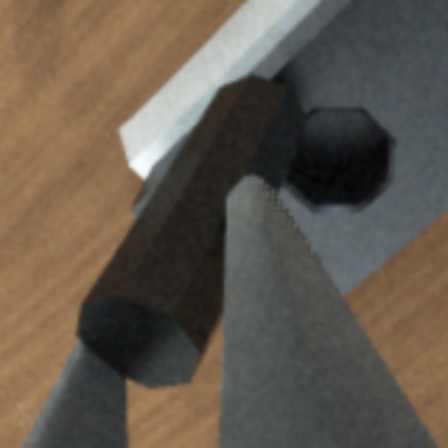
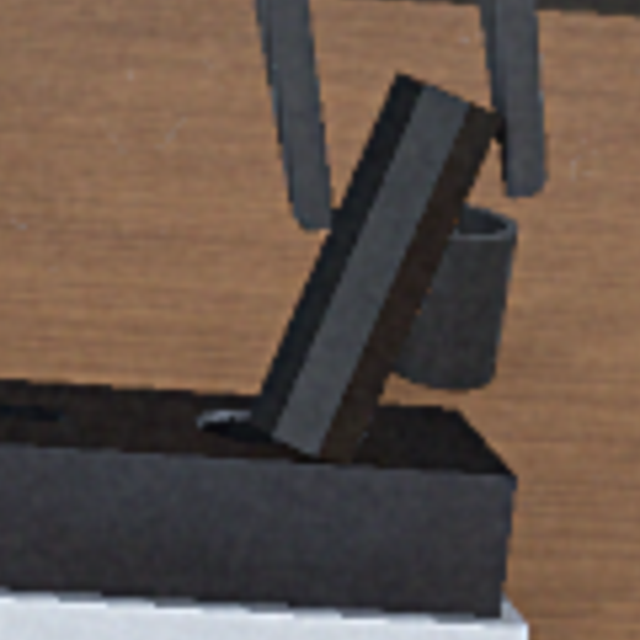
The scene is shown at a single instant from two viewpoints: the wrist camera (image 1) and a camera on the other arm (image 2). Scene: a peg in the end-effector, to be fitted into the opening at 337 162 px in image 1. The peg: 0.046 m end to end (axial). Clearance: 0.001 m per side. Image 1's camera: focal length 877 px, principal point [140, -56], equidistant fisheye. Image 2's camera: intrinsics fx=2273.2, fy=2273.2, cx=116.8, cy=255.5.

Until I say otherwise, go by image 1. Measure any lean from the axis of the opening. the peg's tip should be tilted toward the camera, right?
no

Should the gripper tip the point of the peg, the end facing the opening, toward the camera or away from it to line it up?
Away from it

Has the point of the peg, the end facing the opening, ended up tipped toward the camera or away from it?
Toward the camera

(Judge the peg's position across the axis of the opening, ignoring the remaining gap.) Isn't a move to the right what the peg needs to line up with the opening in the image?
Yes

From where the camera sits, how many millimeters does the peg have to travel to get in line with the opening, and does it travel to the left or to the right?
12 mm, to the right

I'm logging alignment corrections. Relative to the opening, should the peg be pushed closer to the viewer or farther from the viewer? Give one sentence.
It should be pushed farther from the viewer.

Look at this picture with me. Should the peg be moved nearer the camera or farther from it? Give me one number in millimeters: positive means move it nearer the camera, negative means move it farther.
-7 mm

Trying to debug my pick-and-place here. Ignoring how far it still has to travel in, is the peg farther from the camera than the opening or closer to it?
Closer

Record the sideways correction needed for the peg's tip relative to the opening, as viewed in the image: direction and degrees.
Left, 11°

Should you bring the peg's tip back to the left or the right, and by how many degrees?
The left, 11°
